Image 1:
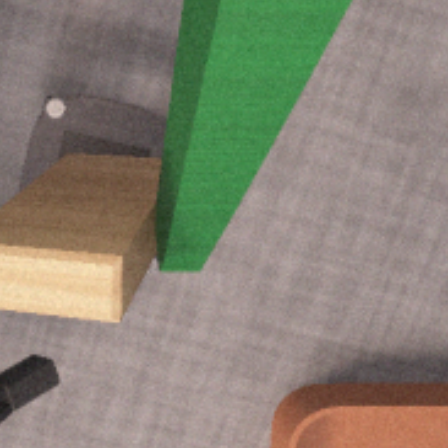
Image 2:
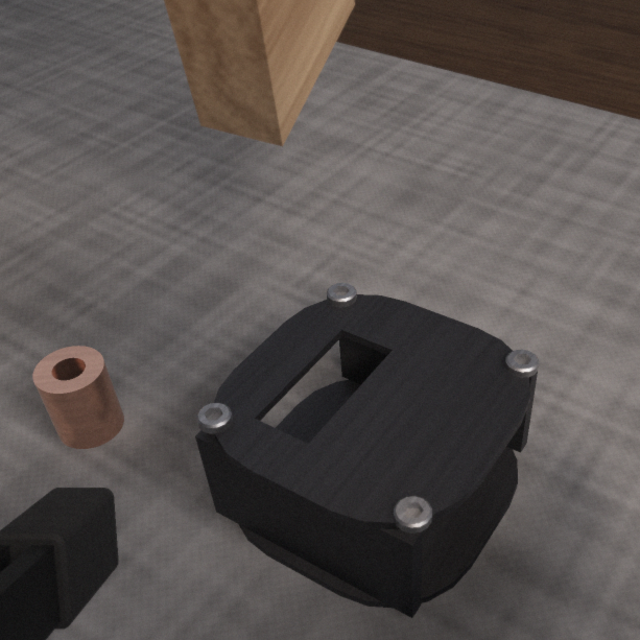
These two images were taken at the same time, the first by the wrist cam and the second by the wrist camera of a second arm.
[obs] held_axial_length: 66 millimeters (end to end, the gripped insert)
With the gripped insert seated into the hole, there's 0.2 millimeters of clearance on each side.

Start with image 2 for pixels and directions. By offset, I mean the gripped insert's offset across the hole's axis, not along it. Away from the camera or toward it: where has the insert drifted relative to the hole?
Away from it
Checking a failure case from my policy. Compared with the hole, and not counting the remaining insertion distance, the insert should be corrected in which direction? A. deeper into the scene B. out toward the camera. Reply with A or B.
B
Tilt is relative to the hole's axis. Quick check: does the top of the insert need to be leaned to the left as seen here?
No.
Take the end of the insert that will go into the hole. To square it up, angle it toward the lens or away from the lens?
Toward the lens
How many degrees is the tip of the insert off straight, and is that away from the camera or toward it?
18.7°, away from the camera
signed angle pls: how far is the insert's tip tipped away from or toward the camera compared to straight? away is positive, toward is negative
+18.7°
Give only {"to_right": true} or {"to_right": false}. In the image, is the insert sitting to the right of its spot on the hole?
{"to_right": false}
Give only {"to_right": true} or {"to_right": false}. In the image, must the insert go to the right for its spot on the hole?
{"to_right": true}
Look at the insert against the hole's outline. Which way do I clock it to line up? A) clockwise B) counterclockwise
A
